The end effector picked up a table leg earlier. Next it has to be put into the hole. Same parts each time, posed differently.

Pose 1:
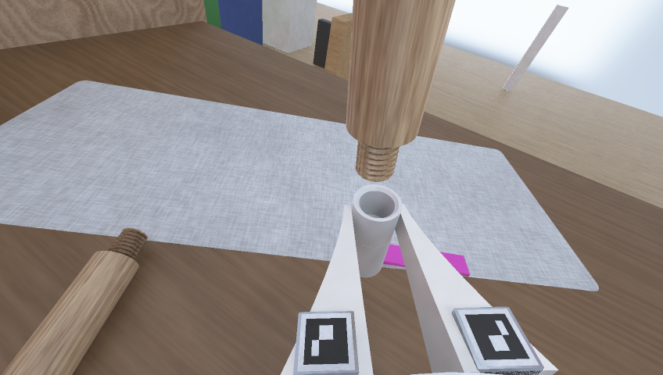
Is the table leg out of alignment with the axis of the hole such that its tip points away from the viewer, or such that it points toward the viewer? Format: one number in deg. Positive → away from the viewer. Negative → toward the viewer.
1.0
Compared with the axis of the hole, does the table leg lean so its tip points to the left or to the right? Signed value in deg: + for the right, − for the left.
0.9
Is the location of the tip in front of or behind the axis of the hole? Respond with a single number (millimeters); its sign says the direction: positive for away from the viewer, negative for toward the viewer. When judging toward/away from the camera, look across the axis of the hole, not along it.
-3.4
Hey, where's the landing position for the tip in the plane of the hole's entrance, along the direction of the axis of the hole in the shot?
(367, 205)

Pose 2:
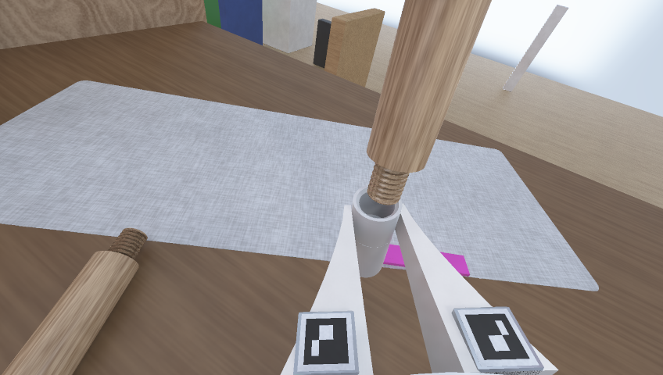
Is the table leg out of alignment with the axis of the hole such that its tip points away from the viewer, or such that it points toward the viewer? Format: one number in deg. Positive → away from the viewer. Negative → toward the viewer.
-11.8
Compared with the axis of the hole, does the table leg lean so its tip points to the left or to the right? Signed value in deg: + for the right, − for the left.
-3.6
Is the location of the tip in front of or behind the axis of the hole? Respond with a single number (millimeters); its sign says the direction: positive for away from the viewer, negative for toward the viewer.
1.1
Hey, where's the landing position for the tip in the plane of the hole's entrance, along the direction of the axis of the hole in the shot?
(381, 200)

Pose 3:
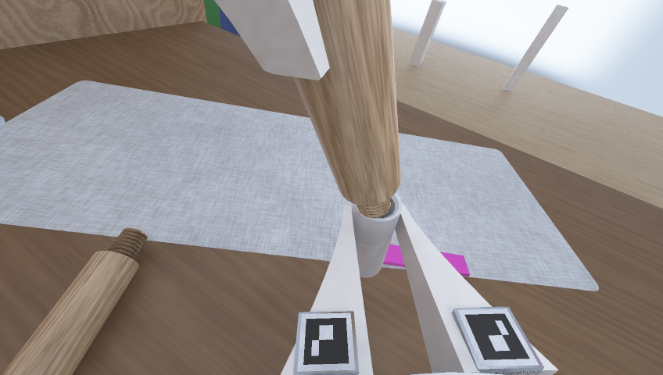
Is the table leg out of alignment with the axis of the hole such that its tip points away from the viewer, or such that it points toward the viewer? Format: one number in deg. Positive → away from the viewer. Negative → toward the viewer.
14.7
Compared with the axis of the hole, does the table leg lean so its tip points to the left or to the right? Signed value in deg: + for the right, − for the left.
11.8
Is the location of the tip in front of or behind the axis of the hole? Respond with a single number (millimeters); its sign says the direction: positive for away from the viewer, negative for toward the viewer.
-3.6
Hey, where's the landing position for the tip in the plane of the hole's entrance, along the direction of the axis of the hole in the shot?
(373, 206)

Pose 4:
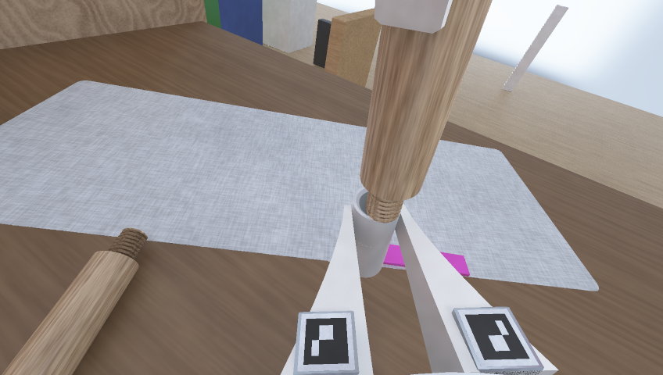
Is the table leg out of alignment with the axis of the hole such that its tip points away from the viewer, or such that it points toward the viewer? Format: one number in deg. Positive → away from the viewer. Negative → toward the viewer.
0.0
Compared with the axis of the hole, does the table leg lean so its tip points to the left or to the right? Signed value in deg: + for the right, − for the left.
0.0
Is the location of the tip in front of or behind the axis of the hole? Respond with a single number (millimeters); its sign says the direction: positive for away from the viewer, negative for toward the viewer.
-4.4
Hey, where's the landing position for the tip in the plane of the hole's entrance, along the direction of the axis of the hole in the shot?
(382, 210)

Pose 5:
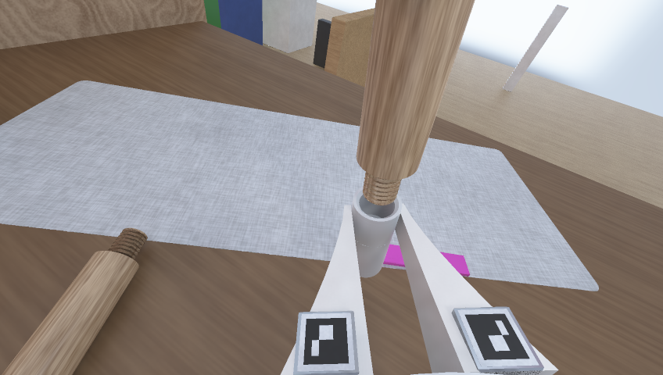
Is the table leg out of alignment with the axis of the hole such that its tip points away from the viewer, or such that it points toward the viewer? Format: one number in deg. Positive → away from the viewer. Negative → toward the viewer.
0.0
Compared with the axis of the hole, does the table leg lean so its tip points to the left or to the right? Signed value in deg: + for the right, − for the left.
0.0
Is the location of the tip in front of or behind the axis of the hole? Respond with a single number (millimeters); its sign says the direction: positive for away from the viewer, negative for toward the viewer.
0.0
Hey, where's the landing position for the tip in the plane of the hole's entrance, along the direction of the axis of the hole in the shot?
(377, 201)

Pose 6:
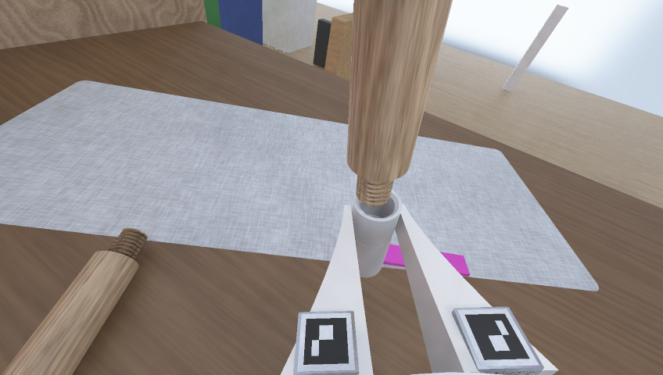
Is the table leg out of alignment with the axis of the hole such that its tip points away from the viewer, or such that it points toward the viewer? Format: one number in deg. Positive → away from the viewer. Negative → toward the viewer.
1.0
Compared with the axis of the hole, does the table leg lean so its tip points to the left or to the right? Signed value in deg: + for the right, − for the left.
2.0
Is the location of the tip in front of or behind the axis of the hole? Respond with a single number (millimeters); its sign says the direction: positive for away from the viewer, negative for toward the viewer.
-1.6
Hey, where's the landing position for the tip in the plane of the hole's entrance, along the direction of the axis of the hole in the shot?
(371, 202)

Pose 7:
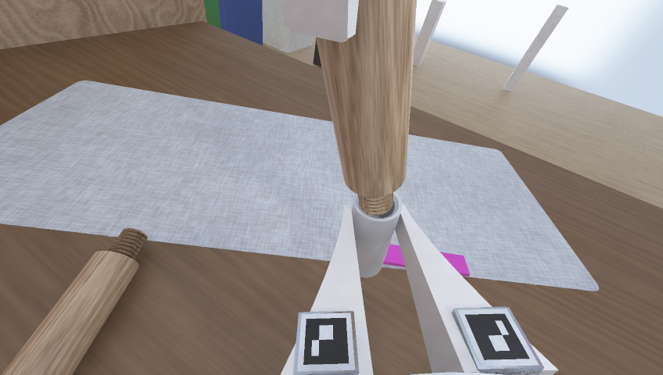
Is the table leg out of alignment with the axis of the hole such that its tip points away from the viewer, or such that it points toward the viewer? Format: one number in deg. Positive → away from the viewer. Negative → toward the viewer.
8.0
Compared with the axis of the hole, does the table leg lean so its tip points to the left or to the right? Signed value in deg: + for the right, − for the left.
9.3
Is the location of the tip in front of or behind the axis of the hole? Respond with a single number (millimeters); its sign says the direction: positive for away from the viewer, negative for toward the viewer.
-1.9
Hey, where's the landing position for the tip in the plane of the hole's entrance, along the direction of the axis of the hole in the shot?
(375, 204)

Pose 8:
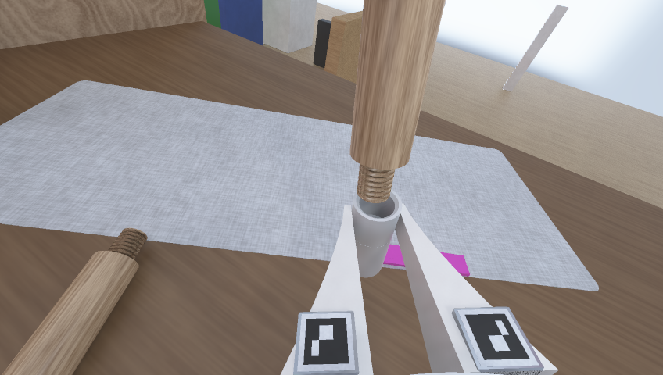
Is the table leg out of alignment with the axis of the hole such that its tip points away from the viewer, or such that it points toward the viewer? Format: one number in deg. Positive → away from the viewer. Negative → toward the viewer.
-10.5
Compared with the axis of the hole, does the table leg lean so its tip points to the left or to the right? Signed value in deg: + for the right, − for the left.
2.1
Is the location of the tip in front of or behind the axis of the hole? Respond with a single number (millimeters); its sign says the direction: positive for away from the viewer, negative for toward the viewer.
0.9
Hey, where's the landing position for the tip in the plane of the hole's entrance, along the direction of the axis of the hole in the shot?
(371, 199)
